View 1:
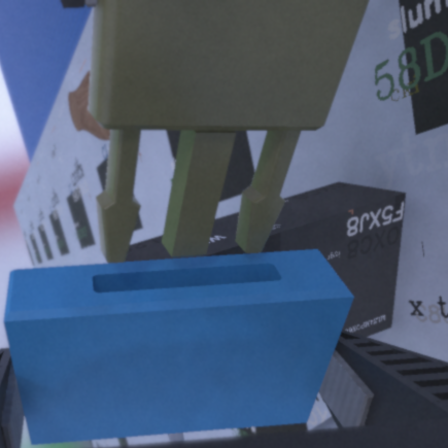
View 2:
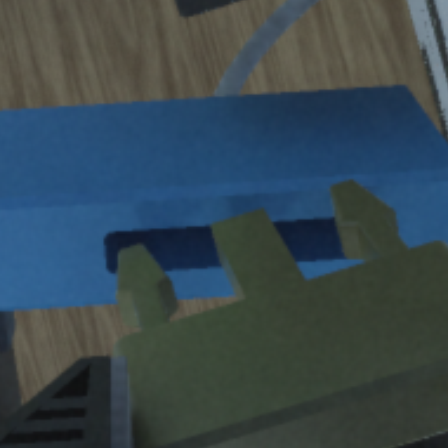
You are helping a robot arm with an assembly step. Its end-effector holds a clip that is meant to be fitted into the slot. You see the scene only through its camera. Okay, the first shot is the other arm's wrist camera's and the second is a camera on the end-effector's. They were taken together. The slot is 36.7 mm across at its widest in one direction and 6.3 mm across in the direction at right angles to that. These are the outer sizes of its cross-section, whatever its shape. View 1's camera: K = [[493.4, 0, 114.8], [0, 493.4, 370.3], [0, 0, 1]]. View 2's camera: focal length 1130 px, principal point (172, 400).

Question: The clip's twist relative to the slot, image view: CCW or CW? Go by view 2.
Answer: CCW
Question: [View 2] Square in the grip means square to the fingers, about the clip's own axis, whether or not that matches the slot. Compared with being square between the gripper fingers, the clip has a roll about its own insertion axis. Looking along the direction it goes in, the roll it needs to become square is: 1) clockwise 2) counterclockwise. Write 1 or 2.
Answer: 1
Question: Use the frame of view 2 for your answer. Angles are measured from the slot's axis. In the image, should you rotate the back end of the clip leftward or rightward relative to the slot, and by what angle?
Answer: Leftward, 7°
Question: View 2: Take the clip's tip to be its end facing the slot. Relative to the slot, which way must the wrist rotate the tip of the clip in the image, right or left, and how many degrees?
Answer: Right, 7 degrees
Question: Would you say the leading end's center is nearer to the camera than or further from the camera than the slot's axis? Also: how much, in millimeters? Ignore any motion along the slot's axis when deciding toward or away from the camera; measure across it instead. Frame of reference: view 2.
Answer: 3.5 mm nearer
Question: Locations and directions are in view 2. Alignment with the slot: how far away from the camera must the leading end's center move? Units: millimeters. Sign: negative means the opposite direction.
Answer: 3.5
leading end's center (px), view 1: (183, 250)
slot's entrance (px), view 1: (186, 277)
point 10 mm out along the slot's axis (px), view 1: (190, 230)
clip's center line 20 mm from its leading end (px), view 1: (205, 144)
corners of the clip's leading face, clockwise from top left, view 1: (99, 248), (249, 238), (262, 252), (107, 263)
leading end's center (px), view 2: (240, 233)
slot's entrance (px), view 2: (239, 245)
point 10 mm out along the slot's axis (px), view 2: (247, 278)
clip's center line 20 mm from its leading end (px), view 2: (277, 303)
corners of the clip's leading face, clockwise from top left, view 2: (117, 250), (355, 177), (361, 216), (128, 287)
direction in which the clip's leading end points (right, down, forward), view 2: [-0.16, -0.53, 0.83]
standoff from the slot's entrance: 3.9 mm
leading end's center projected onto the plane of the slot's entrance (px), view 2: (237, 220)
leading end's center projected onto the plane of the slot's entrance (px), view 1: (181, 268)
